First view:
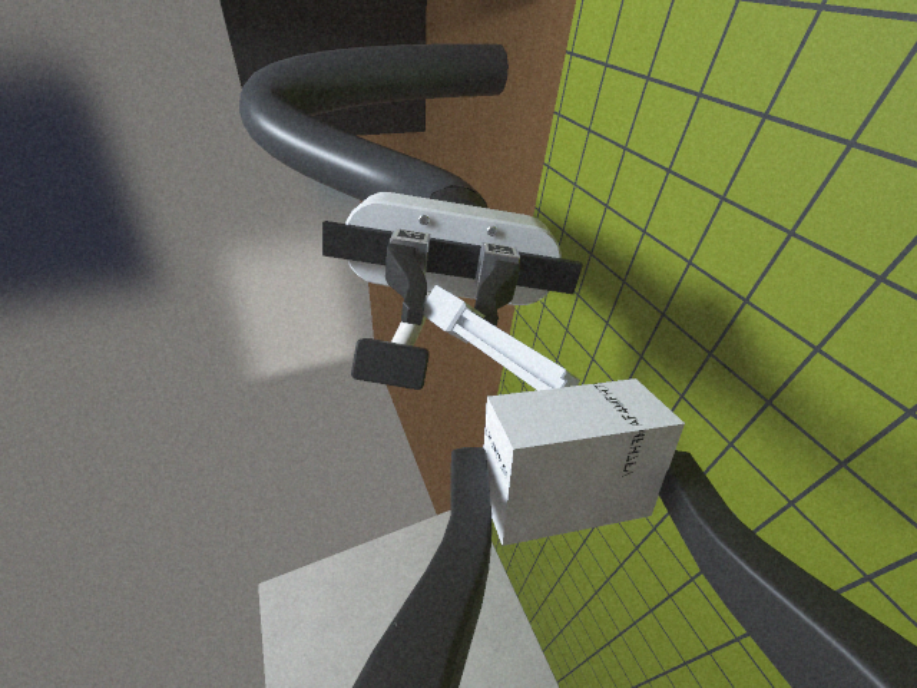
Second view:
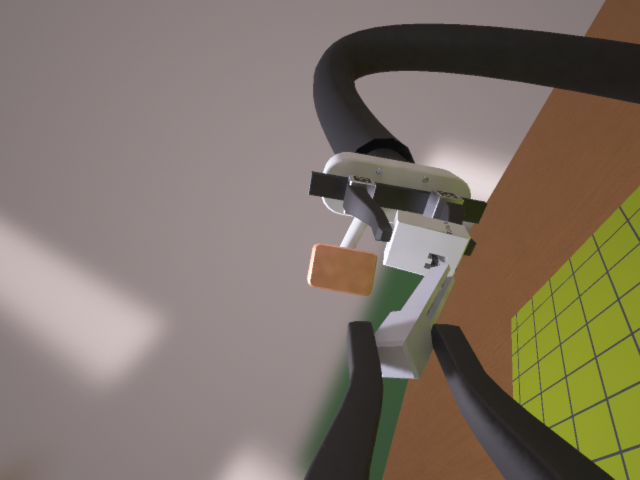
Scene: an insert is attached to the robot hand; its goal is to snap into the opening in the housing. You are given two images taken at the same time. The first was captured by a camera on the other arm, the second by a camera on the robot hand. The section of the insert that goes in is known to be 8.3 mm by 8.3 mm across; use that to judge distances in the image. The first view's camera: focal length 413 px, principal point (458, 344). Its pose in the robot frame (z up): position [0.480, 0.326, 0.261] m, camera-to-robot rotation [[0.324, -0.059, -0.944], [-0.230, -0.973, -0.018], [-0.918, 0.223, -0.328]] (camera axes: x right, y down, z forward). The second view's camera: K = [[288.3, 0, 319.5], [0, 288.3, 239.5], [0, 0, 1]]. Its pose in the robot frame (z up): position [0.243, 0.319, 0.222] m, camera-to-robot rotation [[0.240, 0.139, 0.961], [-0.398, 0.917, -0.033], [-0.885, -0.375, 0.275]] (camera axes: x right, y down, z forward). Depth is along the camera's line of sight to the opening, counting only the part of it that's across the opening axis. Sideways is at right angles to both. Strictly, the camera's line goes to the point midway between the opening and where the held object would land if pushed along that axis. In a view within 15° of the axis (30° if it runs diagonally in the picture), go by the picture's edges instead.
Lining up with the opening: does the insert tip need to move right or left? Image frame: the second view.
left

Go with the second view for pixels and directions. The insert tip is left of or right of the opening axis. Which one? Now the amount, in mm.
2.1 mm right

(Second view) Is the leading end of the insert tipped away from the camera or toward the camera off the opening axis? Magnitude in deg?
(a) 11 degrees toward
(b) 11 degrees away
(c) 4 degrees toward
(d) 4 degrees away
b

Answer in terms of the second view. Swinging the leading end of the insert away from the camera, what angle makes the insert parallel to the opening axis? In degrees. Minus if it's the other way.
-11

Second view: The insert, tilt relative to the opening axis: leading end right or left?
right

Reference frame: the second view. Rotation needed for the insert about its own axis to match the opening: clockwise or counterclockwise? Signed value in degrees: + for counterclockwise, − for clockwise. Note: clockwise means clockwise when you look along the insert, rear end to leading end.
-38

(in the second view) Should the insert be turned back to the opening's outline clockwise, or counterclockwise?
clockwise

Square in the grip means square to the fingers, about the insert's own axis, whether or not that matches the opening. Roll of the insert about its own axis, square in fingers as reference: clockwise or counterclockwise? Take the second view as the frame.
counterclockwise

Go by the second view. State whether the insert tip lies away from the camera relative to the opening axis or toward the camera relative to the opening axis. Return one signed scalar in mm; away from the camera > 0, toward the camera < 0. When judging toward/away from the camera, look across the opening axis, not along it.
-0.4
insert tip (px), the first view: (565, 389)
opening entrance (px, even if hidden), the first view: (583, 414)
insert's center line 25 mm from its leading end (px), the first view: (505, 349)
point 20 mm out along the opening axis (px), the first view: (548, 369)
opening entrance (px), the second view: (435, 262)
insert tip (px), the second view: (442, 273)
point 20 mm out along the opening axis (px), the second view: (440, 284)
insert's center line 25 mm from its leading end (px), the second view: (429, 297)
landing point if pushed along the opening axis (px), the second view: (439, 261)
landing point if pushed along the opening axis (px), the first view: (589, 418)
